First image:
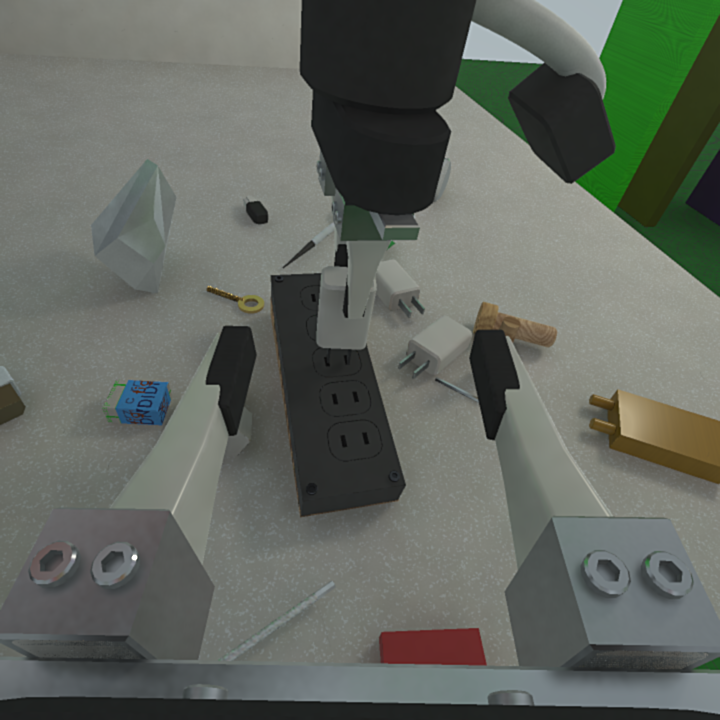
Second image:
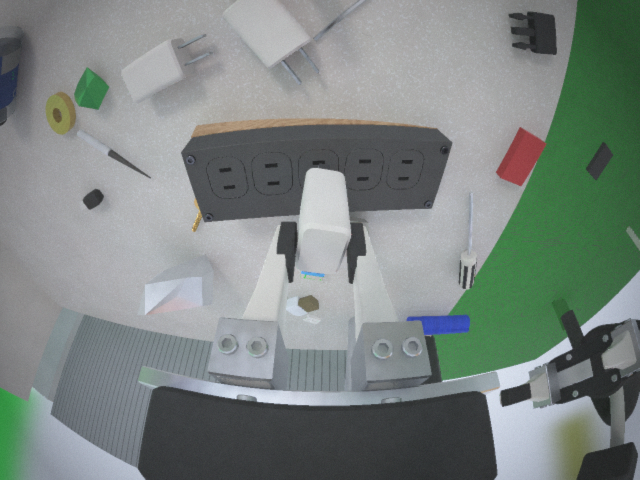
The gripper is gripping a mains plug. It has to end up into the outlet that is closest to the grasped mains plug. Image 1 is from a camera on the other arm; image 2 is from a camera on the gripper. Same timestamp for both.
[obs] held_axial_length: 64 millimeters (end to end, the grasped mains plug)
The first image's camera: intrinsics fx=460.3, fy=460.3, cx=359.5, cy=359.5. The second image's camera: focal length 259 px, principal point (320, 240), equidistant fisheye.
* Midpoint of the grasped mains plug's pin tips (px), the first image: (338, 360)
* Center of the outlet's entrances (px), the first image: (336, 360)
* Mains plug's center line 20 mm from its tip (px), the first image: (341, 336)
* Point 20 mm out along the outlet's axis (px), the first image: (340, 340)
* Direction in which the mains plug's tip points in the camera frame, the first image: [-0.13, 0.69, 0.71]
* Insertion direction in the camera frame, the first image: [-0.13, 0.60, 0.79]
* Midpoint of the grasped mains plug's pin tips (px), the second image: (322, 174)
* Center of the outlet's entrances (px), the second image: (318, 171)
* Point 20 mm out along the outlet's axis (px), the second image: (322, 190)
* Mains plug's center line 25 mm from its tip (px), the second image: (321, 198)
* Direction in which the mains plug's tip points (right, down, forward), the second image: [0.01, -0.70, 0.71]
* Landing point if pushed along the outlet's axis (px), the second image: (321, 171)
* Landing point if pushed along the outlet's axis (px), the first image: (337, 362)
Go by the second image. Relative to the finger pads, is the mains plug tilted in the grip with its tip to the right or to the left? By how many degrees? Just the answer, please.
0.0 degrees
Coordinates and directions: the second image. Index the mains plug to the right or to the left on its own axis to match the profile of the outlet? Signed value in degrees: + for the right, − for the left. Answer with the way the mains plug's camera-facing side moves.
-9.7
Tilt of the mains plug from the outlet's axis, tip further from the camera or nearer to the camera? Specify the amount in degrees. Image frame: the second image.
Further, 2.3 degrees
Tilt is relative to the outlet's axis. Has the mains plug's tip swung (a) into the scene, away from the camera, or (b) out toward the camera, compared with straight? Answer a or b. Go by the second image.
a
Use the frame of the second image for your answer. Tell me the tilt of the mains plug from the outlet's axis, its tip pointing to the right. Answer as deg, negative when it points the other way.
+6.3
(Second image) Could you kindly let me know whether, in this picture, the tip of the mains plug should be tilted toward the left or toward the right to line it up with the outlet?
The tip should be tilted toward the left.
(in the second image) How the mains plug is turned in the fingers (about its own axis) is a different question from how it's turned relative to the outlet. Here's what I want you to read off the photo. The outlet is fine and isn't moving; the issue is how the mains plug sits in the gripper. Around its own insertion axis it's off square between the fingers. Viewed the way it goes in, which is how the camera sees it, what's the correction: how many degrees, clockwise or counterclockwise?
9.7 degrees counterclockwise
